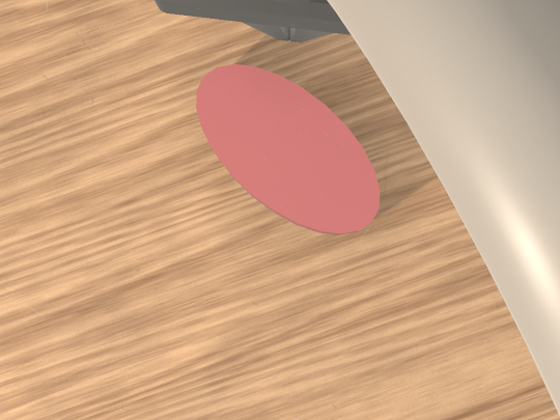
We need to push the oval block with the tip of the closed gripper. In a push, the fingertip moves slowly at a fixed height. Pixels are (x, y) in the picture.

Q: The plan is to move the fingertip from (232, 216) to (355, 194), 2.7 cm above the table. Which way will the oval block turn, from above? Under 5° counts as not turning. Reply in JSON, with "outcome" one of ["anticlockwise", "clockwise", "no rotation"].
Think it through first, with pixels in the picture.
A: In the picture, it goes mostly right.
The center of mass is at (287, 152).
The push's line passes below the center of mass.
Pushing right, below the center of mass, turns it counterclockwise.
Answer: {"outcome": "anticlockwise"}
